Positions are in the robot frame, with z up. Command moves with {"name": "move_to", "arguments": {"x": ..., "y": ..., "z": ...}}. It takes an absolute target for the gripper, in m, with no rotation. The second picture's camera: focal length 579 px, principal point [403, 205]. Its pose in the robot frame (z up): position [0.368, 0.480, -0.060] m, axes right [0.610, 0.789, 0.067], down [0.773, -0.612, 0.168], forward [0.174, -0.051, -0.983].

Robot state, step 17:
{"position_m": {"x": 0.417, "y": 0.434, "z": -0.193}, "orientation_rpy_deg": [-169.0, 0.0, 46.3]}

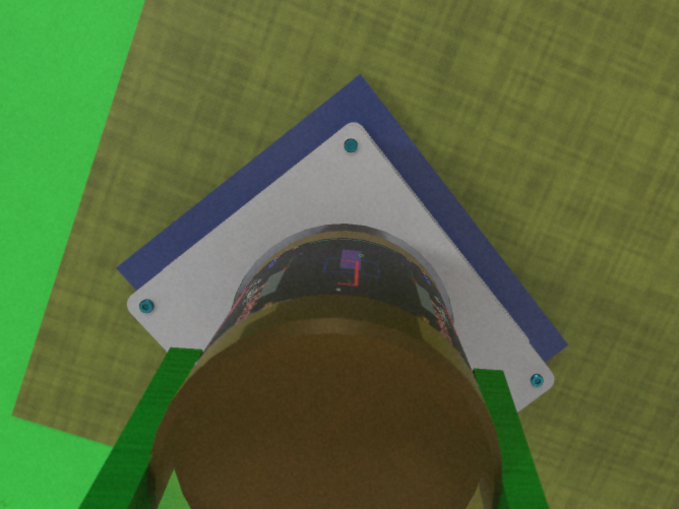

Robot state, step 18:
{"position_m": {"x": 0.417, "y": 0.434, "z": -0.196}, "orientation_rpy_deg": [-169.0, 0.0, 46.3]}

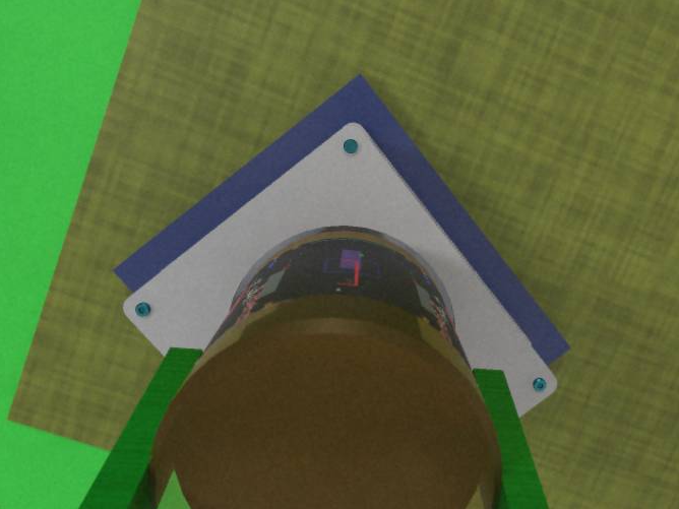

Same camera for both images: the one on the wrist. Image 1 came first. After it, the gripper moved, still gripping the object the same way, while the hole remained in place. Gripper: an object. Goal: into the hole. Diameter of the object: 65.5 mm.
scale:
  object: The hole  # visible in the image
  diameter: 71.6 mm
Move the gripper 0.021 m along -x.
{"name": "move_to", "arguments": {"x": 0.396, "y": 0.434, "z": -0.196}}
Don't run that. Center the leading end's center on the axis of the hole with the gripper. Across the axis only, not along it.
{"name": "move_to", "arguments": {"x": 0.418, "y": 0.433, "z": -0.196}}
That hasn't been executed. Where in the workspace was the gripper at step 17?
{"x": 0.417, "y": 0.434, "z": -0.193}
